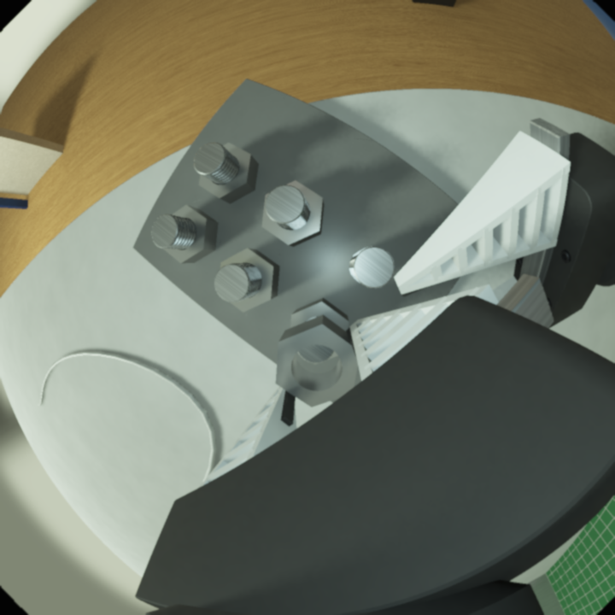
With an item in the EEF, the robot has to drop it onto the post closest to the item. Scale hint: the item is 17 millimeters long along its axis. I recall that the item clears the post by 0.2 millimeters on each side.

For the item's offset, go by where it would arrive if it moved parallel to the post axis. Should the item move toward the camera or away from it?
toward
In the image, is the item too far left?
No
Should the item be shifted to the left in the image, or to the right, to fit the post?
It should be shifted to the left.
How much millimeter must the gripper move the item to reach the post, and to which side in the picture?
2 mm to the left
